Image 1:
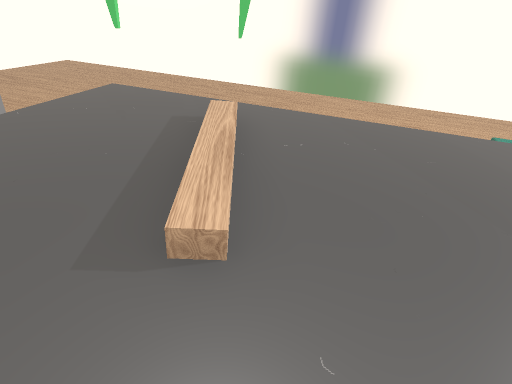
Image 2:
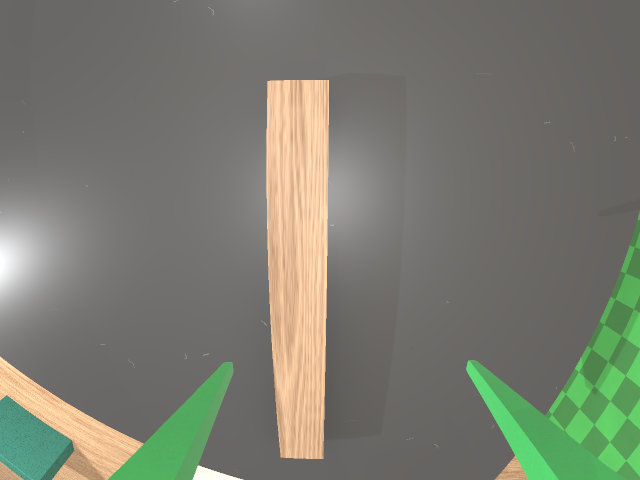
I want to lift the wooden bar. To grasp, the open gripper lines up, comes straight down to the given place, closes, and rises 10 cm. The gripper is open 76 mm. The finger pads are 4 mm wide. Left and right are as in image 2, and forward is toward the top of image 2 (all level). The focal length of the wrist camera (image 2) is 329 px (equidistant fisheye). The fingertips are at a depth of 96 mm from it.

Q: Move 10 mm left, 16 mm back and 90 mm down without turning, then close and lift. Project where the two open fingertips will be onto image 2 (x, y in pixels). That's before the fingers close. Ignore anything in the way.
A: (258, 302) and (388, 304)

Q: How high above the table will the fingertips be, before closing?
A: 6 mm

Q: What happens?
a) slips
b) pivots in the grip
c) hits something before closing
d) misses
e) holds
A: e

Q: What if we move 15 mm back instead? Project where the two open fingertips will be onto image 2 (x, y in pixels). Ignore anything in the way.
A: (238, 401) and (458, 398)
